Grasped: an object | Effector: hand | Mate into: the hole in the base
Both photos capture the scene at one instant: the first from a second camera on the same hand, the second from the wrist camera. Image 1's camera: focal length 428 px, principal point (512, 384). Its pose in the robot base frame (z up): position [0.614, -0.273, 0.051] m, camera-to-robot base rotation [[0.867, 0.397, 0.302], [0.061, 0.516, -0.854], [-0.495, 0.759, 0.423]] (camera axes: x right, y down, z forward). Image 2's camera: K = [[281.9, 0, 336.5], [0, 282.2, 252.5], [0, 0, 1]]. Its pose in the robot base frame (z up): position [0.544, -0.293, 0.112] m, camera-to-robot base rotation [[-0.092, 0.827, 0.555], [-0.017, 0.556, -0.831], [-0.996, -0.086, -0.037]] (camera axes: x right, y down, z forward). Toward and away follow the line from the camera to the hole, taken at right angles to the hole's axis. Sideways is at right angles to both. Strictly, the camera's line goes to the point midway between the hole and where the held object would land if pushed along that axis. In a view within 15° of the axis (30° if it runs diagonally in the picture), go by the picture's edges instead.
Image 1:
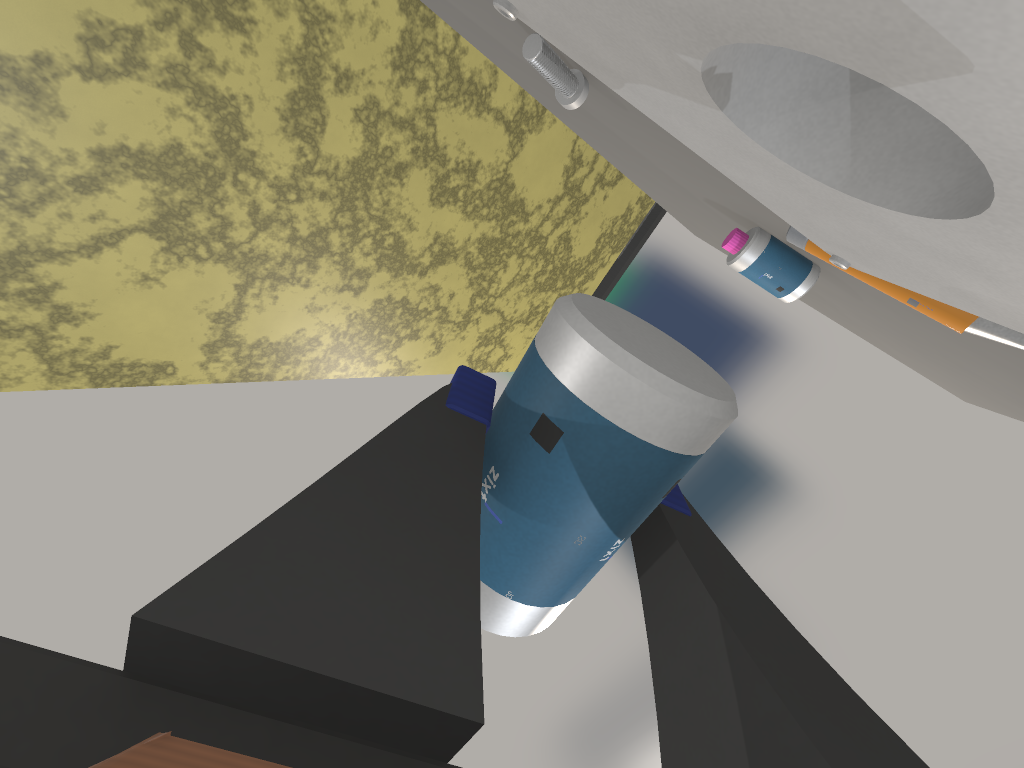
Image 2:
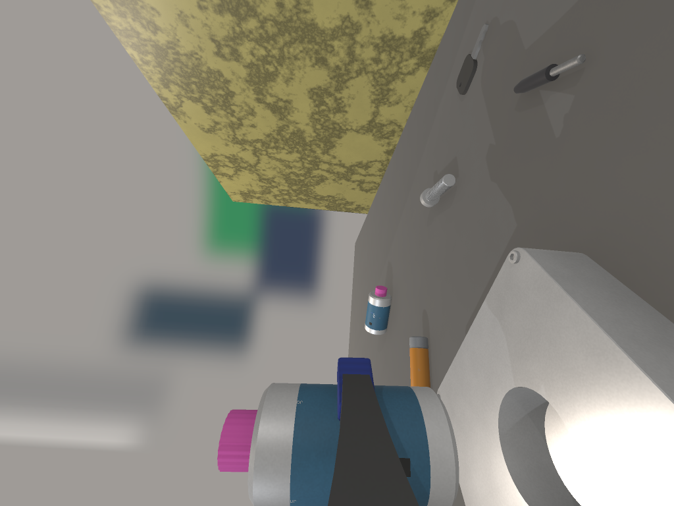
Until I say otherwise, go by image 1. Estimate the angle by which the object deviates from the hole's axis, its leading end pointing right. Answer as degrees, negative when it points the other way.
-3
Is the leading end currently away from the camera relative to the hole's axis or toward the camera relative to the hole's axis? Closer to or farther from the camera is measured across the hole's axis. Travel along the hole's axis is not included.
Toward
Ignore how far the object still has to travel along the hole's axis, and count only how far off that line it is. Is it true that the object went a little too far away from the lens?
No
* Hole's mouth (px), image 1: (825, 139)
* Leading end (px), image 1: (651, 342)
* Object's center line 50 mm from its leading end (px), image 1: (521, 523)
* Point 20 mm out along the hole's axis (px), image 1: (728, 260)
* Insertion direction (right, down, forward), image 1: [0.50, -0.76, -0.42]
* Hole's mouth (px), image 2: (532, 448)
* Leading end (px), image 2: (438, 443)
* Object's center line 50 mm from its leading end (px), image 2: (301, 440)
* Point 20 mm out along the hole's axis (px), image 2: (481, 445)
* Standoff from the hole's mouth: 37.6 mm
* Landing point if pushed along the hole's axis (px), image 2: (537, 449)
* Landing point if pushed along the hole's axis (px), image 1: (820, 129)
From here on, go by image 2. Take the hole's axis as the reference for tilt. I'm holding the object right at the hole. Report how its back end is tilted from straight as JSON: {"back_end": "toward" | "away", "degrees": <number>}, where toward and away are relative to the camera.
{"back_end": "away", "degrees": 2}
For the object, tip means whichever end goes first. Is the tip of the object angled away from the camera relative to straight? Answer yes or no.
no
